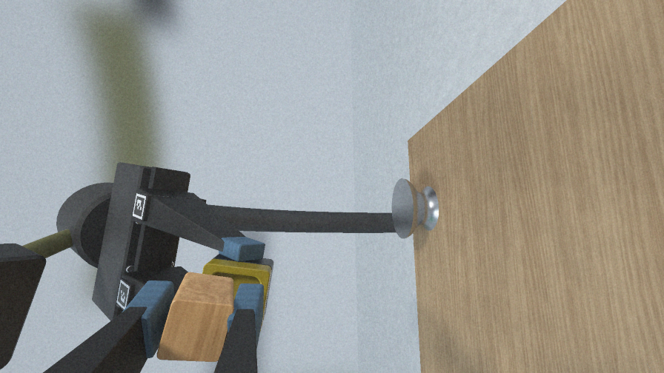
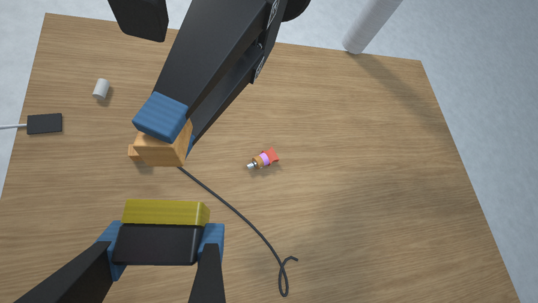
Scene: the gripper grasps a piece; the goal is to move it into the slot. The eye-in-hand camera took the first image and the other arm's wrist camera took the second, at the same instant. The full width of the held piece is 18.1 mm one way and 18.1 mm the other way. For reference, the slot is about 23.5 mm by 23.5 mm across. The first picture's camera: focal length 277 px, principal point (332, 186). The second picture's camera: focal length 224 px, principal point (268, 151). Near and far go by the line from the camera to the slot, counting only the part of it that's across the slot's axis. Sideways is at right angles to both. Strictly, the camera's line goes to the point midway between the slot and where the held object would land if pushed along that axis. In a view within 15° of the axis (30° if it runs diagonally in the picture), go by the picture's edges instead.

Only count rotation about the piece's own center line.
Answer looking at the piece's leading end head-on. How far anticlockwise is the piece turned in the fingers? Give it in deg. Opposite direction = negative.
11

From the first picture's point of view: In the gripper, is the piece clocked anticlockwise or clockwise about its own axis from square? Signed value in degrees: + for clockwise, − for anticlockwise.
11

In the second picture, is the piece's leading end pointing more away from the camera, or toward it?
toward

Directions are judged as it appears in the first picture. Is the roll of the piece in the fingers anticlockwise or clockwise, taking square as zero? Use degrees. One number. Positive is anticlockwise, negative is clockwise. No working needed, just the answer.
-11

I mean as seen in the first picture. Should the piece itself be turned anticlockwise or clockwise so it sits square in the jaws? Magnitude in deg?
anticlockwise, 11°
